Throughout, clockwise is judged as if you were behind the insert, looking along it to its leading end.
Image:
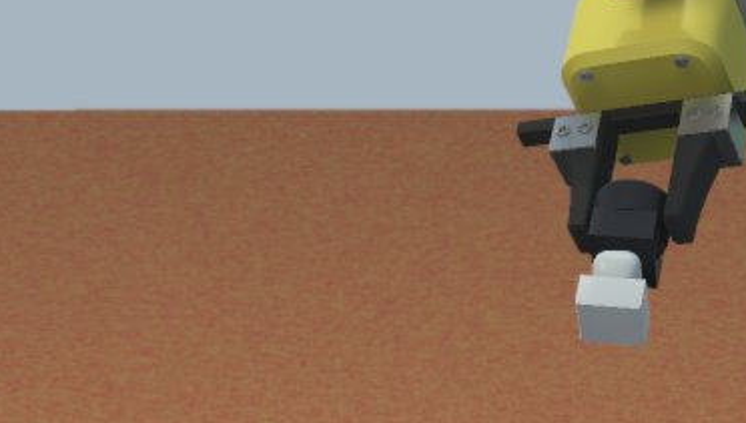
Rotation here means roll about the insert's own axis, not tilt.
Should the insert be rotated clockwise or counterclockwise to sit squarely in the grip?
clockwise
